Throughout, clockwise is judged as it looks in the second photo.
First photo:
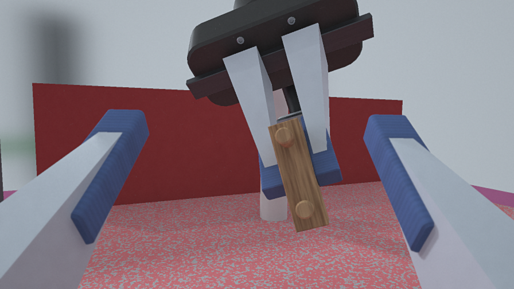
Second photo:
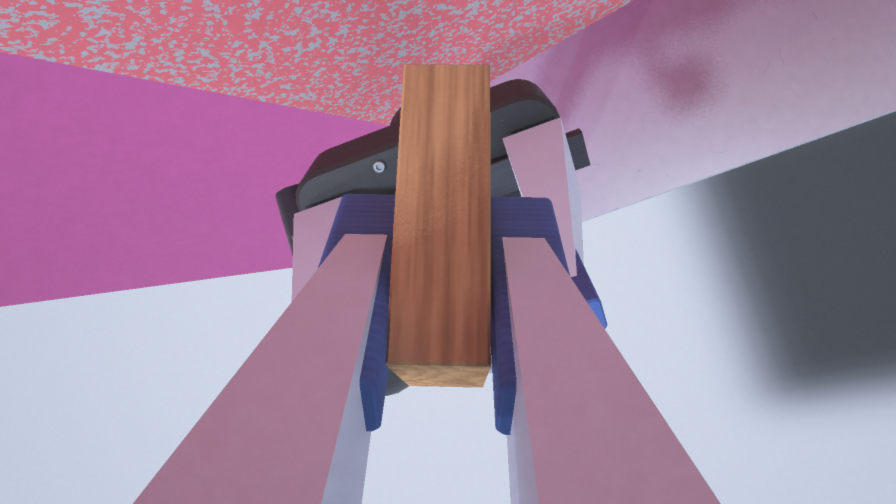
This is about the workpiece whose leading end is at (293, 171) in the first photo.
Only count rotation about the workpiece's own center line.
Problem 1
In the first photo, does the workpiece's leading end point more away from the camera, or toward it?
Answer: toward

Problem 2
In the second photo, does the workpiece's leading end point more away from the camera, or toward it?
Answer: away
